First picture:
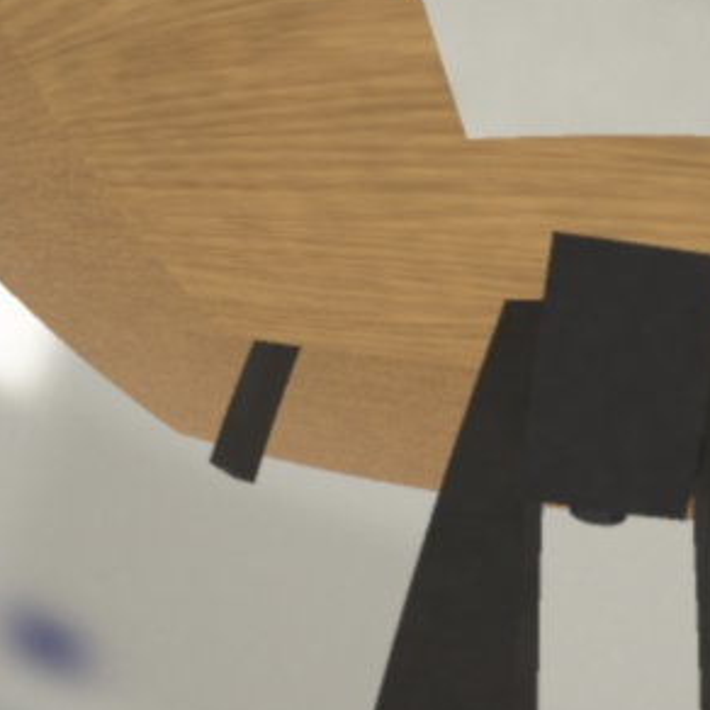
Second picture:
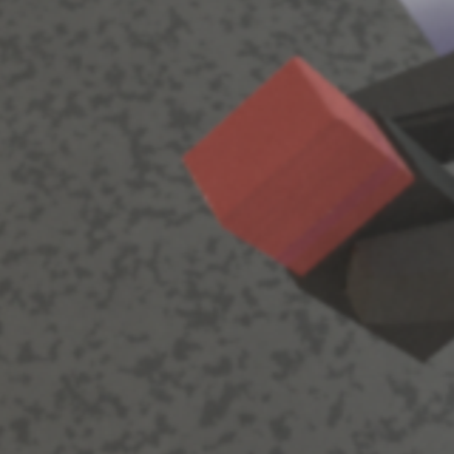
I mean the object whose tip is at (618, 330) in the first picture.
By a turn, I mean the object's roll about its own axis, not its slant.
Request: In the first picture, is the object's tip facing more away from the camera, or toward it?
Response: Away
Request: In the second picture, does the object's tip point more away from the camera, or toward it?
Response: Toward
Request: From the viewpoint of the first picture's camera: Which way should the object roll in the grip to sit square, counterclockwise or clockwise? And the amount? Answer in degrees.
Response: 9° counterclockwise
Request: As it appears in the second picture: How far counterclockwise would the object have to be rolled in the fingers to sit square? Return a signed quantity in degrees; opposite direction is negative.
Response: -9
